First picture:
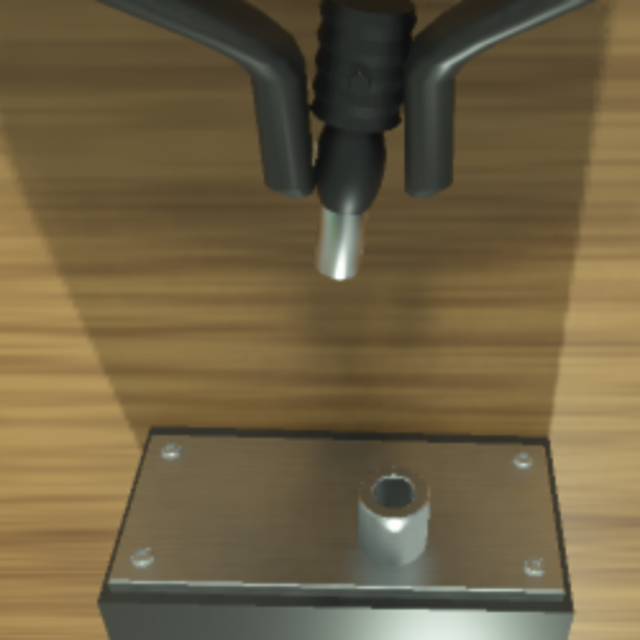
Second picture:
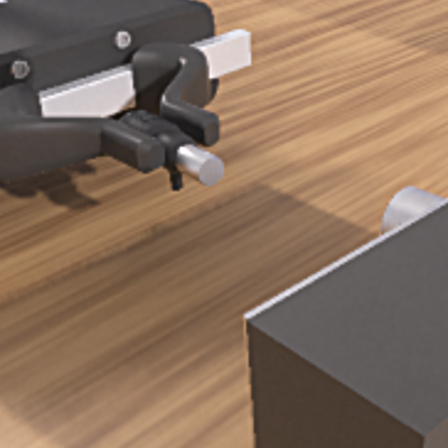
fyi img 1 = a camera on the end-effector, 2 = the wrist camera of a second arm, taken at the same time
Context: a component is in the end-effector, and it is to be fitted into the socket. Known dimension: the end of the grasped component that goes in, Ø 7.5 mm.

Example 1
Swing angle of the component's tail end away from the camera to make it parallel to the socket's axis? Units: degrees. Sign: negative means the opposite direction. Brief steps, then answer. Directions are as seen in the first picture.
If it were straight, the component would be seen about 55° from end-on
It's seen about 58° from end-on
Its tail end leans 58 - 55 = 3° further from the camera, so its tip points nearer to the camera
So: -3
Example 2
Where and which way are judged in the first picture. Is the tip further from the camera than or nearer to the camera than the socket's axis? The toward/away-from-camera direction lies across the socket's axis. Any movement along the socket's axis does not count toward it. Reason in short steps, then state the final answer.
The first picture: tip at (337, 266), socket at (393, 491)
The second picture: tip at (211, 171), socket at (401, 217)
Let g be the gap along the axis, d the offset away from the first picture's camera, and s the offset to the right in the first picture
s ≈ -9.9 mm
In the first picture it looks 35.2 mm out along the axis: 0.65 g + 0.76 d + 0.03 s = 35.2
In the second picture it looks 46.0 mm out along the axis: 0.84 g - 0.31 d - 0.45 s = 46.0
Solving: g = 50.7 mm, d = 3.3 mm
So: further
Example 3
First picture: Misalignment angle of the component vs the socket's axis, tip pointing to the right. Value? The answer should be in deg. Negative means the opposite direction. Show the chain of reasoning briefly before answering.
Tip at (337, 266)
30 mm back along its center line: (359, 82)
If it were straight, that would be at (332, 85)
The difference has a component of 26.9 px to the right
At about 7.3 px/mm, that's 26.9 / 7.3 = 3.7 mm
Its tail end leans asin(3.7 / 30) = 7° that way, so its tip points to the left
So: -7
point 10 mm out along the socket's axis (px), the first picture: (394, 456)
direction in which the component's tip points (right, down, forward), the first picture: [-0.16, 0.77, 0.62]
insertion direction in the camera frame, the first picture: [-0.04, 0.74, 0.67]
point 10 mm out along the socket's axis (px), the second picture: (365, 201)
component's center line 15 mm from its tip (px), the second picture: (181, 155)
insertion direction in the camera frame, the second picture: [0.69, 0.28, -0.67]
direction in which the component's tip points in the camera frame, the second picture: [0.59, 0.26, -0.77]
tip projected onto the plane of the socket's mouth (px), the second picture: (369, 247)
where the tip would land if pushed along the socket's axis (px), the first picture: (342, 479)
